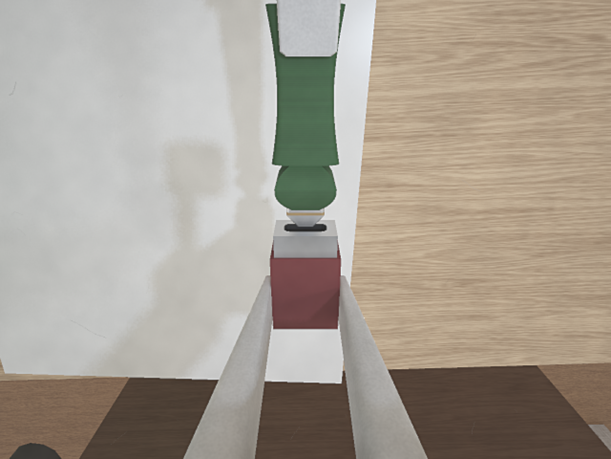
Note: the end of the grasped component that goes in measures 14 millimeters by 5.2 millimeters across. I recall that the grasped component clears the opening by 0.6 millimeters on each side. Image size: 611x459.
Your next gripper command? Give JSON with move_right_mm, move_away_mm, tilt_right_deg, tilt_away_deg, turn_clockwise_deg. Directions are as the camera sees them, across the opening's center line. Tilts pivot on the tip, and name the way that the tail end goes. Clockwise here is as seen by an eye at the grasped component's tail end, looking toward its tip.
{"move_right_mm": 0.0, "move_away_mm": 0.0, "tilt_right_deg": 0, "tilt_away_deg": 0, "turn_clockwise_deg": 0}
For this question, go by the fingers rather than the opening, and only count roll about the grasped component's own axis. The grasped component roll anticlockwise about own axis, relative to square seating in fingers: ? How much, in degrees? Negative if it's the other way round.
0
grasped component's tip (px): [305, 225]
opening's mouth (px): [305, 227]
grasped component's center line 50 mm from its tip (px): [305, 81]
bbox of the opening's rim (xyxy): [285, 224, 325, 231]
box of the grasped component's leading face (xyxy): [297, 224, 313, 226]
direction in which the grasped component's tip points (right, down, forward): [0.00, 0.91, 0.42]
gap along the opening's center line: 0.8 mm
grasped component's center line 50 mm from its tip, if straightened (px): [305, 81]
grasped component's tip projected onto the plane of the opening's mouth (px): [305, 227]
